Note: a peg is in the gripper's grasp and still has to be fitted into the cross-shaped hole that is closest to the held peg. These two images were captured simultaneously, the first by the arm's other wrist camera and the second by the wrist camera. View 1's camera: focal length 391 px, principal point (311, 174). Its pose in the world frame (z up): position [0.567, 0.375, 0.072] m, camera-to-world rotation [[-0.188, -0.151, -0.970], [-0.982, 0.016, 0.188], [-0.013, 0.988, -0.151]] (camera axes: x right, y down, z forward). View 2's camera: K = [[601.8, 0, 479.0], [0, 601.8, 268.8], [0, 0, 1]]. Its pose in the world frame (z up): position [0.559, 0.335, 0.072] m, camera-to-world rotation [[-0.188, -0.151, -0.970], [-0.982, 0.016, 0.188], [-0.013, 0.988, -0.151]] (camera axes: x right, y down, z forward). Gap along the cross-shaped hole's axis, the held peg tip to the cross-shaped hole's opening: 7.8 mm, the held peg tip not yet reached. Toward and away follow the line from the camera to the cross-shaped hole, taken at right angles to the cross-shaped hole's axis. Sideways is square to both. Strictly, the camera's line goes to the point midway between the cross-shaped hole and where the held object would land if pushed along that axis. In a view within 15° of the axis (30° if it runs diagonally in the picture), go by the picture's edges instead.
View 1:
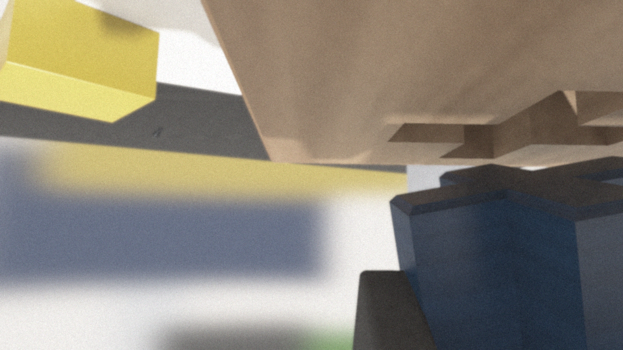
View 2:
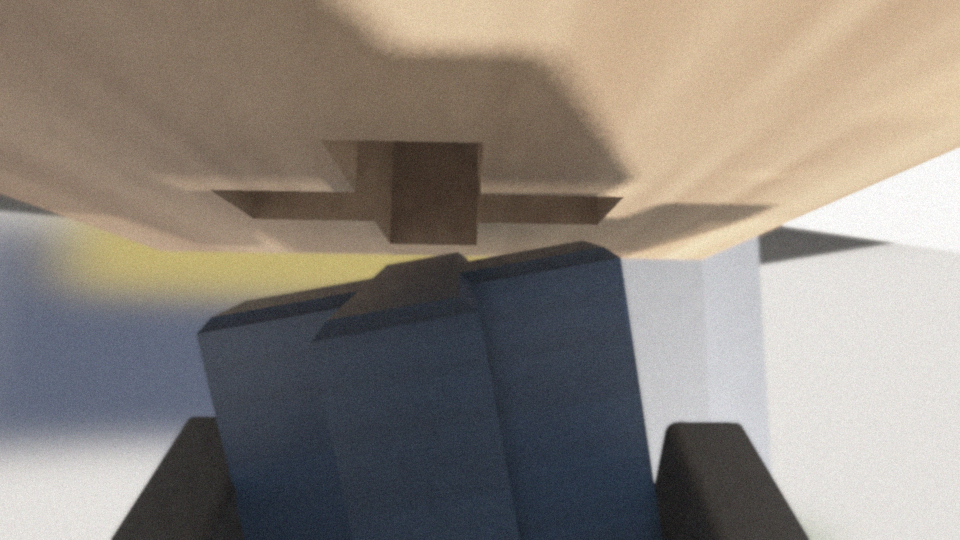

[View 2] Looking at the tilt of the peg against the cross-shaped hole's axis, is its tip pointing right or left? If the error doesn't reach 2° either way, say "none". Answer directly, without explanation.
Left
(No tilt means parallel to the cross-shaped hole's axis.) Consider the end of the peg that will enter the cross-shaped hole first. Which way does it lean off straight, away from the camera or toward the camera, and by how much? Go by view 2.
Toward the camera, 14°
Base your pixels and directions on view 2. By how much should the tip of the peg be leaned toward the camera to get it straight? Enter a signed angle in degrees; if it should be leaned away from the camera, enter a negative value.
-14°
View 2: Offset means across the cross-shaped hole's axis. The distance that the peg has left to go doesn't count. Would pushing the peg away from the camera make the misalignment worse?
No
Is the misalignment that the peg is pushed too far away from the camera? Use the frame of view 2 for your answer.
No
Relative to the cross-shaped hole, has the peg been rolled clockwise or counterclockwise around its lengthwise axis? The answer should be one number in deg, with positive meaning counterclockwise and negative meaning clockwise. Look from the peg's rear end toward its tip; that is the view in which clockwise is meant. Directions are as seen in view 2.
0
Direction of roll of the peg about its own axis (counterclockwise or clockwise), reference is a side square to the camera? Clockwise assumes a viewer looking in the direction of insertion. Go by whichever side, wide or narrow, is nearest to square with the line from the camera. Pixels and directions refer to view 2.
Counterclockwise
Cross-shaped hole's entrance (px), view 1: (516, 135)
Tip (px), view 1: (520, 178)
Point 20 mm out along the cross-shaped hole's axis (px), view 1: (524, 253)
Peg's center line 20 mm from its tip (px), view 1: (533, 293)
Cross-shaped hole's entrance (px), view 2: (422, 208)
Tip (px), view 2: (412, 275)
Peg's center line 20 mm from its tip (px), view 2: (445, 452)
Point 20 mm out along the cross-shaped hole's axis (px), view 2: (417, 391)
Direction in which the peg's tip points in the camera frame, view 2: [-0.17, -0.98, -0.12]
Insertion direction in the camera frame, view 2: [0.01, -0.99, 0.15]
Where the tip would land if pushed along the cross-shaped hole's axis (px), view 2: (414, 204)
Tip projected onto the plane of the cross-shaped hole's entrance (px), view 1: (517, 132)
